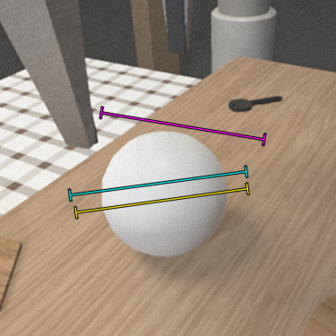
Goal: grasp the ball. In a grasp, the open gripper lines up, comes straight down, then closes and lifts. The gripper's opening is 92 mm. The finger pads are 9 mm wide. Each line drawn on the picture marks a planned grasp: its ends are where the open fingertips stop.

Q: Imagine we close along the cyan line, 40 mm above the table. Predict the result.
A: It's held firmly, and lifts cleanly.
